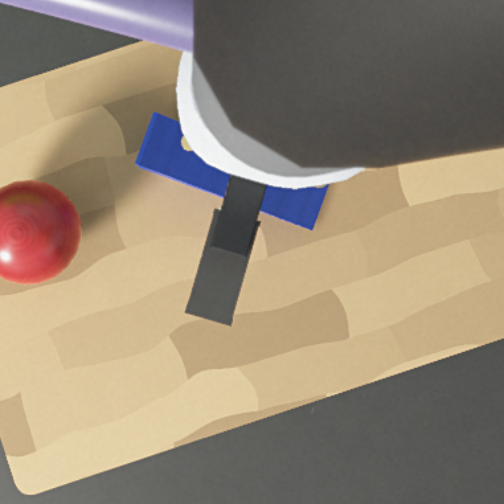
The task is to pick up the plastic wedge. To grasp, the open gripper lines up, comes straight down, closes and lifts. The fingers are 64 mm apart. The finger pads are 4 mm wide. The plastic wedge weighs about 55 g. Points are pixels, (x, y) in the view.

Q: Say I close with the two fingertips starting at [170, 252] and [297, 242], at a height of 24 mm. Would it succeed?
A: No
